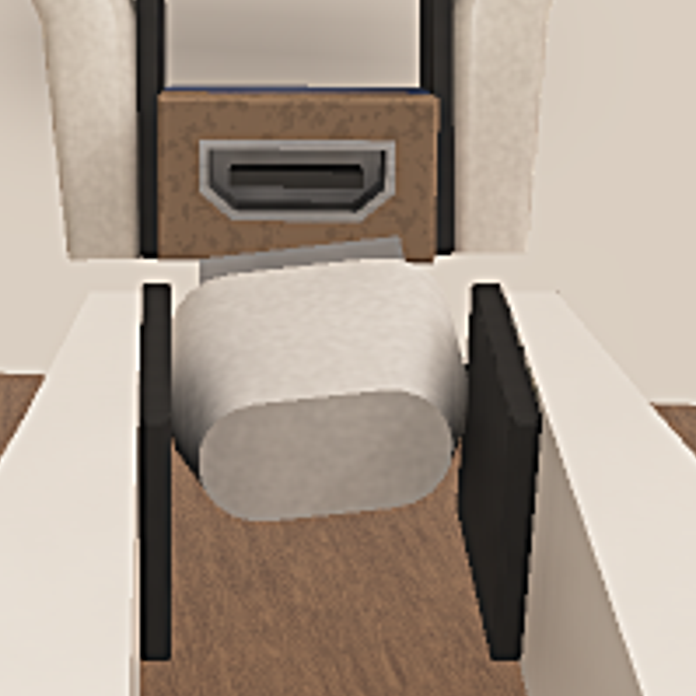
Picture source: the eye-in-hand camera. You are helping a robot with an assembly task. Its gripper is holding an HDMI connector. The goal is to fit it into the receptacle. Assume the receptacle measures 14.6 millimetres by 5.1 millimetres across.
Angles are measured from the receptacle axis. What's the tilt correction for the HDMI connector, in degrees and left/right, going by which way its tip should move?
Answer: 2° right
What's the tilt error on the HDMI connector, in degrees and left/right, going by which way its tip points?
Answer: 2° left
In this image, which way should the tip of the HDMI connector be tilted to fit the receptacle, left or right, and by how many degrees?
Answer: Right, 2 degrees
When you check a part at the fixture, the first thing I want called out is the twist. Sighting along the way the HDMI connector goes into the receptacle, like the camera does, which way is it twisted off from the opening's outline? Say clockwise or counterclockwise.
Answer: counterclockwise
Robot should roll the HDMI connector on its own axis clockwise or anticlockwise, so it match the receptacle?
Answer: clockwise
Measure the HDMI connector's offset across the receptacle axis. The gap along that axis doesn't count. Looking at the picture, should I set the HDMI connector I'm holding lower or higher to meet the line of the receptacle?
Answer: higher
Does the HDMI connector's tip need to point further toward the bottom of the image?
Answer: Yes
